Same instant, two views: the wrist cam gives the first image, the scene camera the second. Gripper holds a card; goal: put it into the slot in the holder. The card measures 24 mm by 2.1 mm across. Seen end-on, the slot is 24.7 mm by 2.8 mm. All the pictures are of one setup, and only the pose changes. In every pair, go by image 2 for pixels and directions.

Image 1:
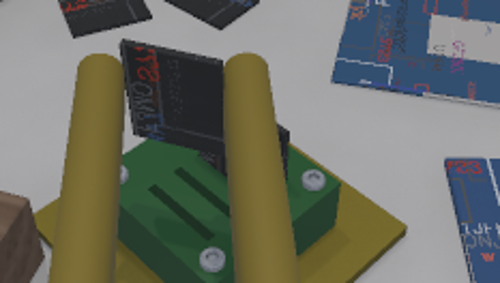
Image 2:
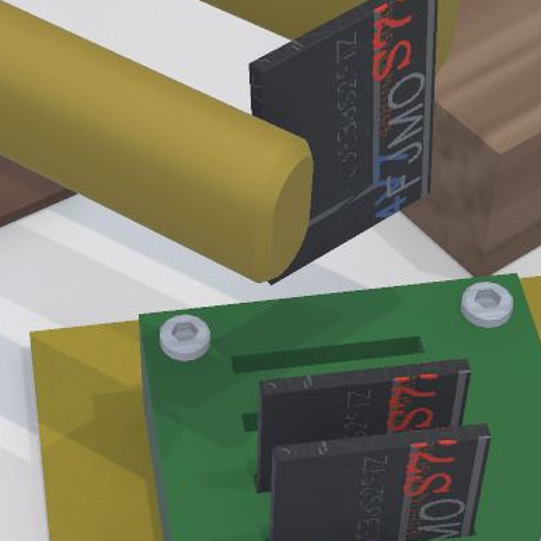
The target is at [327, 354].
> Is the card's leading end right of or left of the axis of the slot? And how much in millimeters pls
Right, 1.2 mm
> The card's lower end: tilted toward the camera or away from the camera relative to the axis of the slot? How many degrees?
Toward, 2°

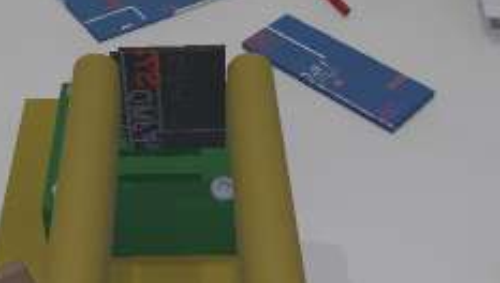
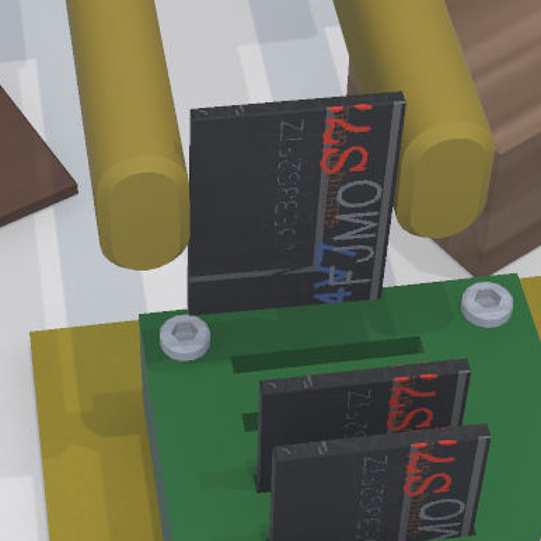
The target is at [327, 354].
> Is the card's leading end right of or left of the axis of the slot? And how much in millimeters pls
Left, 5.8 mm
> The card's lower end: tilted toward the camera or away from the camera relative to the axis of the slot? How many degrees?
Toward, 3°

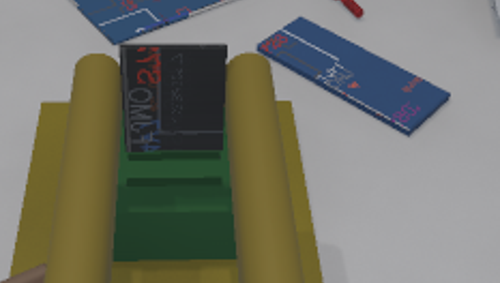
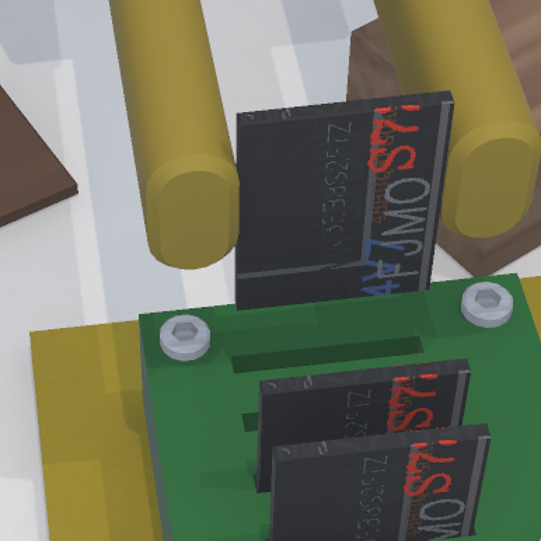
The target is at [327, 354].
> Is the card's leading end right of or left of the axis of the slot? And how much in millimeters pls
0.0 mm
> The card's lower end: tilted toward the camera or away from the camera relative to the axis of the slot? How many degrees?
0°

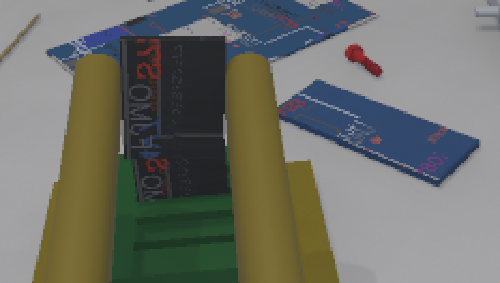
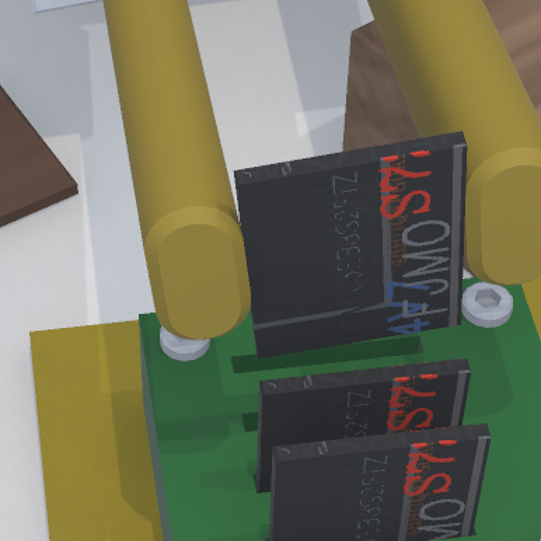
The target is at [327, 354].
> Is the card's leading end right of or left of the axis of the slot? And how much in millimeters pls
Right, 3.5 mm
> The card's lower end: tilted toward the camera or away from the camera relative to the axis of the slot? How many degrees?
Away, 4°
